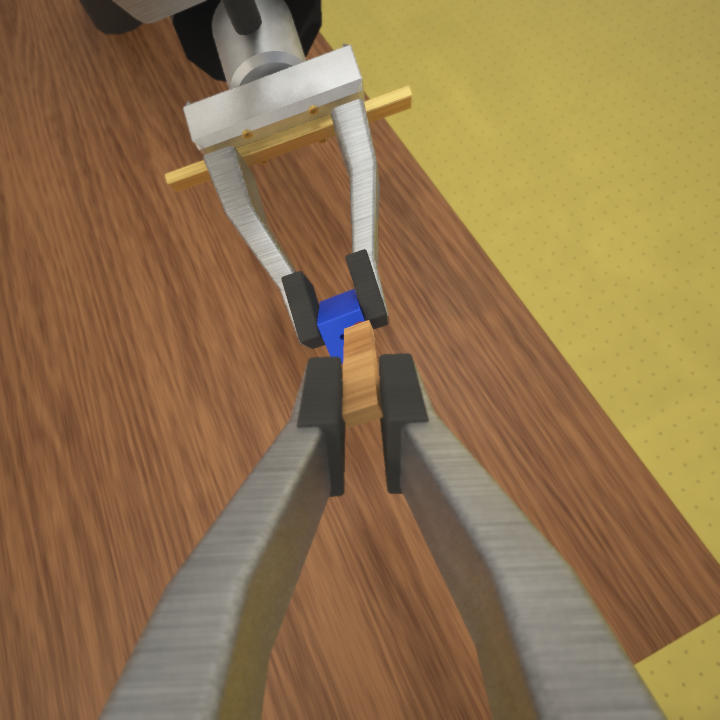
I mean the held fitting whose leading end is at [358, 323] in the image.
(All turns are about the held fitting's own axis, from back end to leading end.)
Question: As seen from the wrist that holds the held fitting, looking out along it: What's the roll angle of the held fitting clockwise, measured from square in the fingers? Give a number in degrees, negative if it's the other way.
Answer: -19

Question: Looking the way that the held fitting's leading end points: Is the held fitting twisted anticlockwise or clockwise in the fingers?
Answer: Anticlockwise

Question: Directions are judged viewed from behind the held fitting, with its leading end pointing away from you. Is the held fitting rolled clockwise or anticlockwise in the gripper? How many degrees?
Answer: 19 degrees anticlockwise

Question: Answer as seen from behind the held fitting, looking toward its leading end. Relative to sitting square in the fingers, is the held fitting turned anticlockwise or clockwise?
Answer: Anticlockwise
